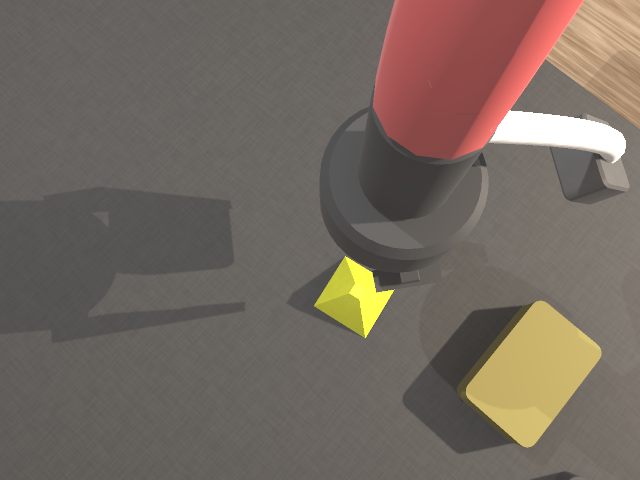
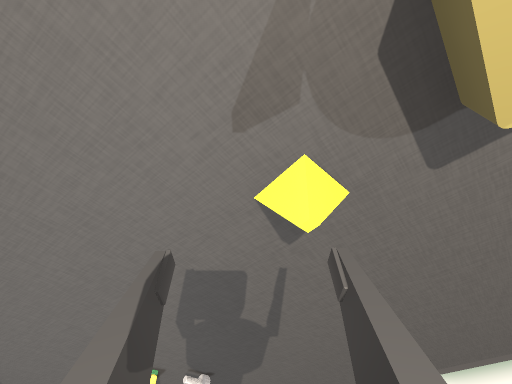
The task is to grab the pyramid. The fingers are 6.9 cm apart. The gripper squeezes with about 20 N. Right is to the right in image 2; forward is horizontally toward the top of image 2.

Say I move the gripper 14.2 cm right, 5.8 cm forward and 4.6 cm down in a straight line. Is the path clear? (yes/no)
no
